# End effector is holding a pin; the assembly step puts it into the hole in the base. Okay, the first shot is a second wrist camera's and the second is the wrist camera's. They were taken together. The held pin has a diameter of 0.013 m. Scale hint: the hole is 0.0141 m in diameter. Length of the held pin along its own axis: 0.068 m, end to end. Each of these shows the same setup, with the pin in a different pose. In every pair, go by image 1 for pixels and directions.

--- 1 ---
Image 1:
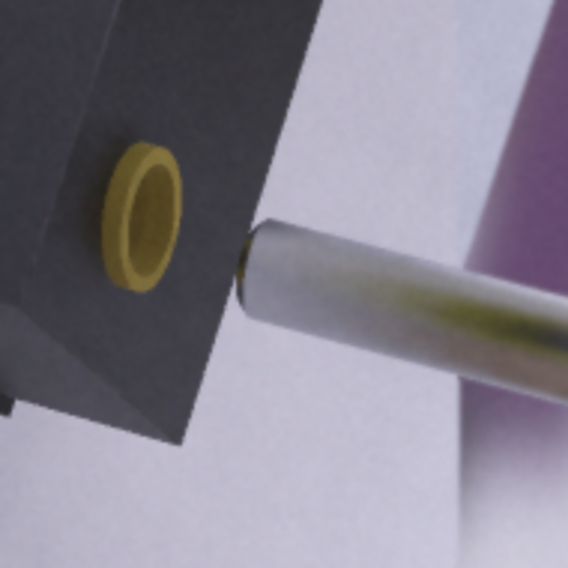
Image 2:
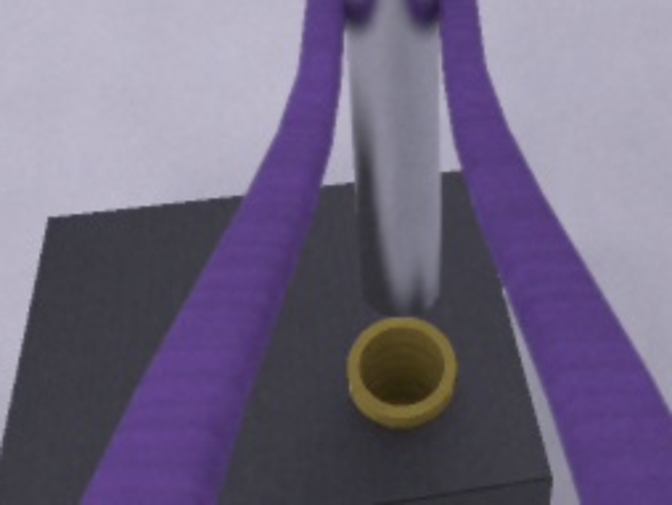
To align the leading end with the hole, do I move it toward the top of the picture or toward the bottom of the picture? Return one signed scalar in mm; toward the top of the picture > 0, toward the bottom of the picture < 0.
2.2
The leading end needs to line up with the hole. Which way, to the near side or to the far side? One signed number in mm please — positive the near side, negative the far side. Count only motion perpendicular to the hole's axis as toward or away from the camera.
4.4
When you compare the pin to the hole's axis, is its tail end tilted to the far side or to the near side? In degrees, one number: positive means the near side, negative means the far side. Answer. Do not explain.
-2
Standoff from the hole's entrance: 12.3 mm

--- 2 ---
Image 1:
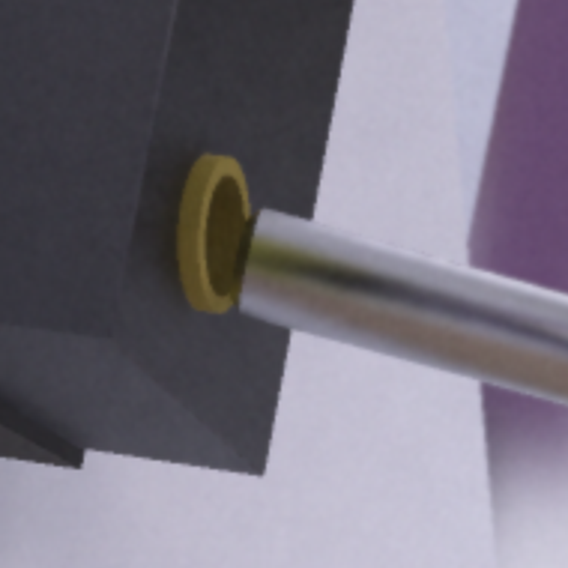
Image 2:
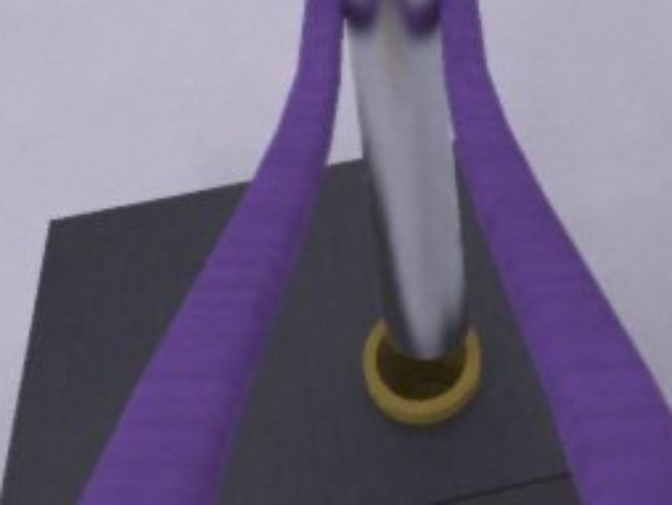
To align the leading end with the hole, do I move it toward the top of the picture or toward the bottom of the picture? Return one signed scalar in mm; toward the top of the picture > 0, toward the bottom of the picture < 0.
2.3
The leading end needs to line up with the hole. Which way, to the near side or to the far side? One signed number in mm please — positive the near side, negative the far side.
1.5
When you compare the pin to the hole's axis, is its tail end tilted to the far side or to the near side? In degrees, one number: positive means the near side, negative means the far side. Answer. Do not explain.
-13
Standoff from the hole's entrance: 1.5 mm

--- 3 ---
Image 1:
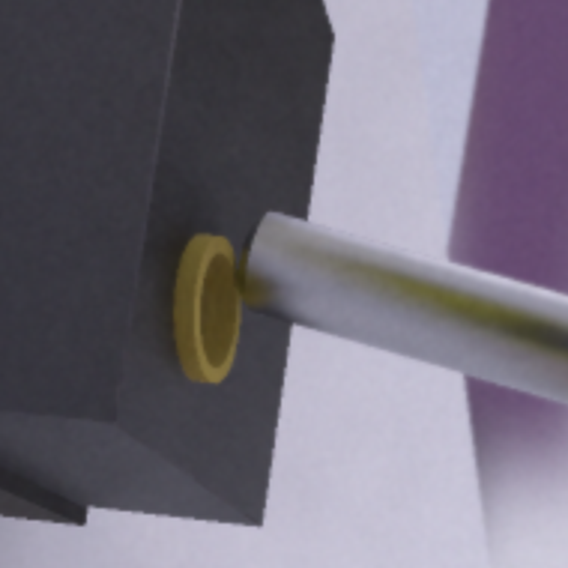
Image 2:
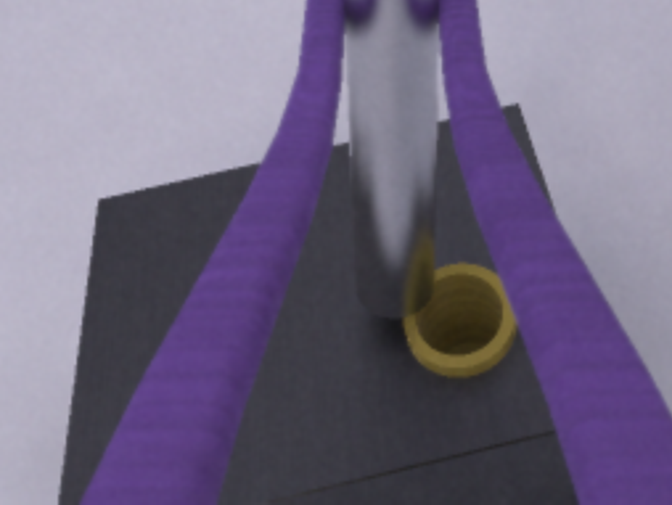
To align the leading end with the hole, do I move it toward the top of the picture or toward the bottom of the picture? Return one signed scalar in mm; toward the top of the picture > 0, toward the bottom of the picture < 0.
-6.8
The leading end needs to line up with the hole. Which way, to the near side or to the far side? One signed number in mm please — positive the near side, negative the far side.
8.7
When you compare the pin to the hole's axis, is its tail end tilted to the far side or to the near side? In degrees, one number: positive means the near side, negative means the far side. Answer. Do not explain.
-1
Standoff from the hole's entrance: 1.3 mm
